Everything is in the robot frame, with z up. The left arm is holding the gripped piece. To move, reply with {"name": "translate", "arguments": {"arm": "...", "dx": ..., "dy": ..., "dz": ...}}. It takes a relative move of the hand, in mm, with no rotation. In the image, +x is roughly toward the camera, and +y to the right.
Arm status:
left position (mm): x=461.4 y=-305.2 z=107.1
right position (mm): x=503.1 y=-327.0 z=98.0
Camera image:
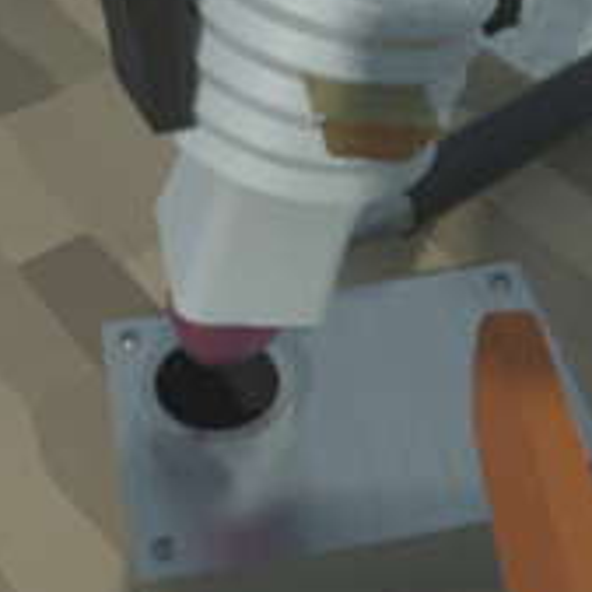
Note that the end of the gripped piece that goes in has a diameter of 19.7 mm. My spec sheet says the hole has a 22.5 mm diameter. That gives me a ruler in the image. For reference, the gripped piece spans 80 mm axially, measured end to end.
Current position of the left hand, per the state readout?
x=461.4 y=-305.2 z=107.1
